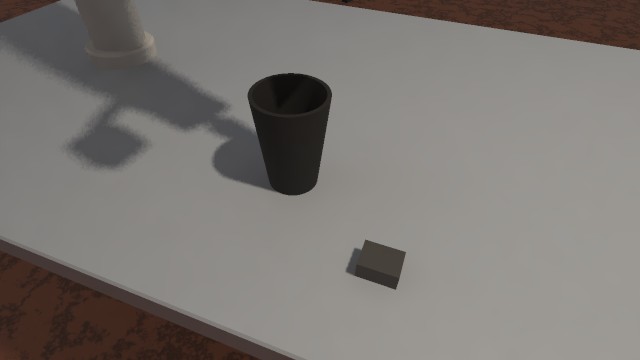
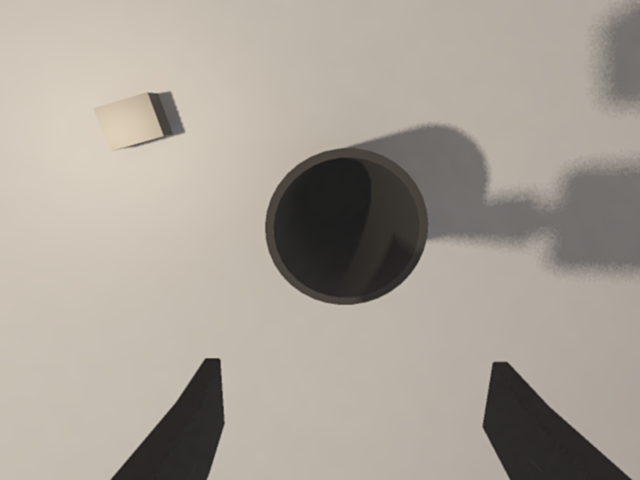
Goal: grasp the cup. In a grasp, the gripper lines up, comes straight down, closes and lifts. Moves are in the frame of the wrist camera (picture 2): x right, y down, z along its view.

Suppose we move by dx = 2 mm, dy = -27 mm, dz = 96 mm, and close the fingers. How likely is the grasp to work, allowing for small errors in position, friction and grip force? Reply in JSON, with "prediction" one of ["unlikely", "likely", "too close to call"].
{"prediction": "too close to call"}
